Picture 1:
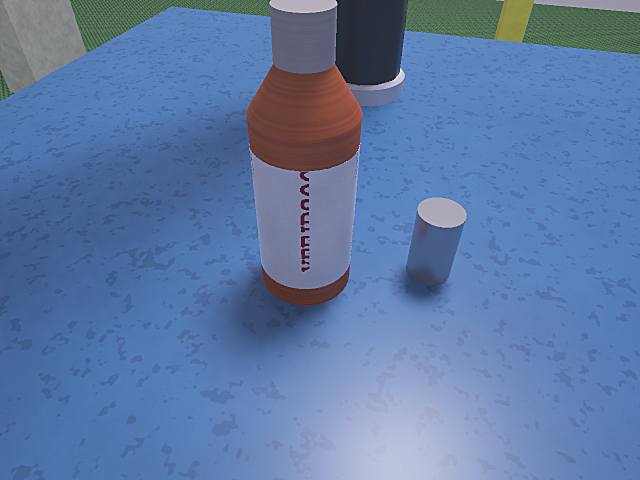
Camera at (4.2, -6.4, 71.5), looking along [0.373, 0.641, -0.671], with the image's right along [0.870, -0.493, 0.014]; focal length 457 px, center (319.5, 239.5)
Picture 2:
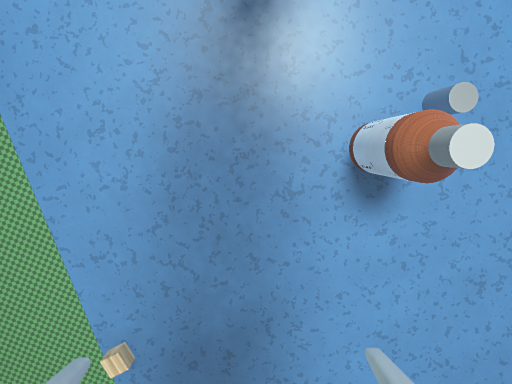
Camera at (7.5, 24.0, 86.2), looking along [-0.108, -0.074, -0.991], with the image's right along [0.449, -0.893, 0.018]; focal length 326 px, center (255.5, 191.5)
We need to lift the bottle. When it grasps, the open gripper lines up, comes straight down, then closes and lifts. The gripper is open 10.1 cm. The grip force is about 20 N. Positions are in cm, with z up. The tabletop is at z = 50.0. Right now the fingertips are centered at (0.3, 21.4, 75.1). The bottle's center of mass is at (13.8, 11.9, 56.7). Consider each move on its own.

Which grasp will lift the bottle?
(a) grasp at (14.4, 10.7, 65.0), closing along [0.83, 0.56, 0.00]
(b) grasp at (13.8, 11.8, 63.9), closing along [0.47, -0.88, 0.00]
(b)

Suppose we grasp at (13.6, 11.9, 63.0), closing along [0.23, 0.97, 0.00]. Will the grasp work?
Yes

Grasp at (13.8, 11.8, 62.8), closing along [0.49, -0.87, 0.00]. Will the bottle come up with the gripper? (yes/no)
yes

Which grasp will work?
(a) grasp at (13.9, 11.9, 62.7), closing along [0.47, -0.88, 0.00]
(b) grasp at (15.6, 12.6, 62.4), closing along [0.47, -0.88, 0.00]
(a)

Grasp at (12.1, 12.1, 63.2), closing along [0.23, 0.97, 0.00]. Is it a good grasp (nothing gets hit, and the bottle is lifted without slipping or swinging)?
No

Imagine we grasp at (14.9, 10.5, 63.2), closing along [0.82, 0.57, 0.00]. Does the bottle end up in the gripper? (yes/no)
no

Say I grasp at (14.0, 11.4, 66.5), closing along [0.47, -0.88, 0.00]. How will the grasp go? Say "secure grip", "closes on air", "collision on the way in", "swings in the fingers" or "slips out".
closes on air

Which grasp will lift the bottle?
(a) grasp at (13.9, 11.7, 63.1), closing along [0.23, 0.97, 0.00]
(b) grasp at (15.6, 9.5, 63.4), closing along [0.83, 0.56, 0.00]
(a)
